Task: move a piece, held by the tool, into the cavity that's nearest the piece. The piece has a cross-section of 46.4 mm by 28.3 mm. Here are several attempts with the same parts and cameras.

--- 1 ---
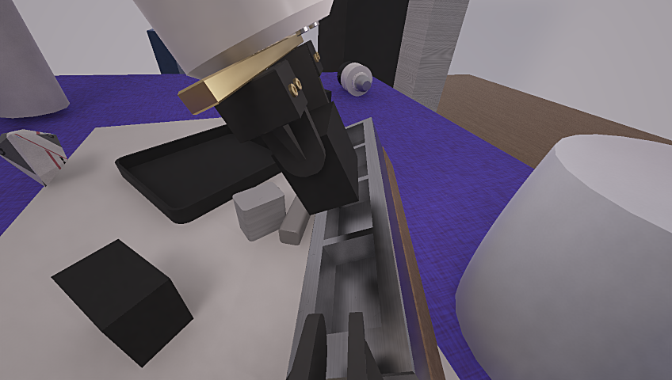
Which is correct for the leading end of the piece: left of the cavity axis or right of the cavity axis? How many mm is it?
0.0 mm

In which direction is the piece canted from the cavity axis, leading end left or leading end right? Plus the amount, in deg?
0 deg

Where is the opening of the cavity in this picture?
[348, 206]

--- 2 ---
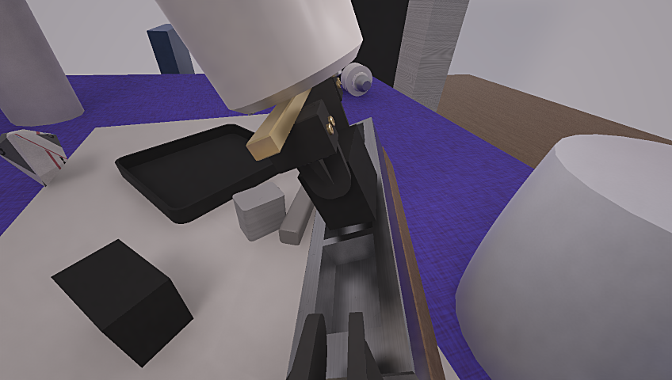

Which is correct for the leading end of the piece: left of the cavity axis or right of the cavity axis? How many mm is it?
6.1 mm right

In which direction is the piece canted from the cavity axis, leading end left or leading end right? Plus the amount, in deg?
0 deg

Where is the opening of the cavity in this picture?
[348, 206]

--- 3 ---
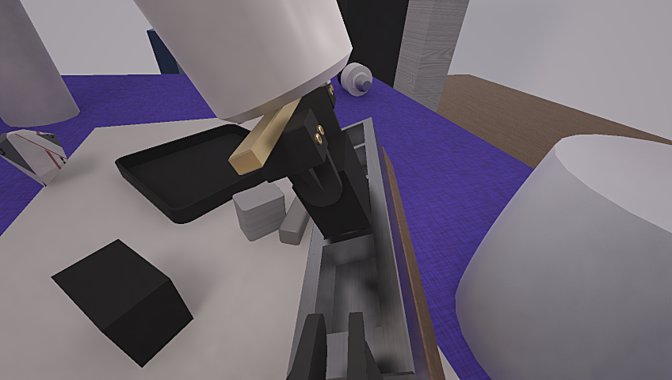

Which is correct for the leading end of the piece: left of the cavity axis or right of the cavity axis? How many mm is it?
0.1 mm right

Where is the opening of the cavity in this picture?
[348, 206]
